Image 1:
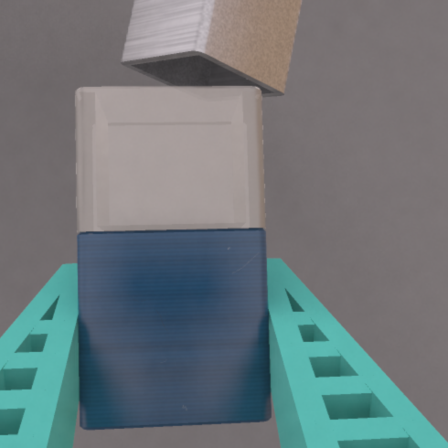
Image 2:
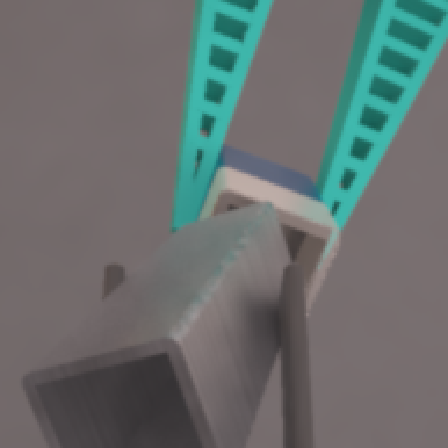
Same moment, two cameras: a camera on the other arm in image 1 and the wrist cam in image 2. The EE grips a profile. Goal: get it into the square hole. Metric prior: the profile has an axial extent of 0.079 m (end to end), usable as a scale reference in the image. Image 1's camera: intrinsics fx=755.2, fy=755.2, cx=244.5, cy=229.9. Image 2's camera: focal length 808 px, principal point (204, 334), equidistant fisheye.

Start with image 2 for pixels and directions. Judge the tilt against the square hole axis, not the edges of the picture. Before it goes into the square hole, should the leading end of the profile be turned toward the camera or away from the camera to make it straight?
toward
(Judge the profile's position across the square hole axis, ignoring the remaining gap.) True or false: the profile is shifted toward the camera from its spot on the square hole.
True
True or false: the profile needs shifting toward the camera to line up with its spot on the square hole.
False
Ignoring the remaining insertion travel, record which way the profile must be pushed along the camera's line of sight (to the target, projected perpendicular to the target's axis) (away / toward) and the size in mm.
Away, 4.3 mm
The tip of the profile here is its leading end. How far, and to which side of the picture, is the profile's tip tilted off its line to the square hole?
11° to the right
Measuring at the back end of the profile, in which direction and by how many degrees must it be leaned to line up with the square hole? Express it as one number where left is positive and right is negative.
-11°
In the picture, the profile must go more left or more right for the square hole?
More right
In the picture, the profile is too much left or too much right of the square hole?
Too much left
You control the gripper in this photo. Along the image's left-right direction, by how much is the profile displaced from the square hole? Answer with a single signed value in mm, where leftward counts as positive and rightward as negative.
+3.7 mm
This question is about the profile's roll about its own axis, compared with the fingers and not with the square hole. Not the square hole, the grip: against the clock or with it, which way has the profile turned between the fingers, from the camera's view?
against
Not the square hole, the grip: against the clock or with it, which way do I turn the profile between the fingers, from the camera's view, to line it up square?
with
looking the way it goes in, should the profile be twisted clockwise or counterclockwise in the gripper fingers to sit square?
clockwise
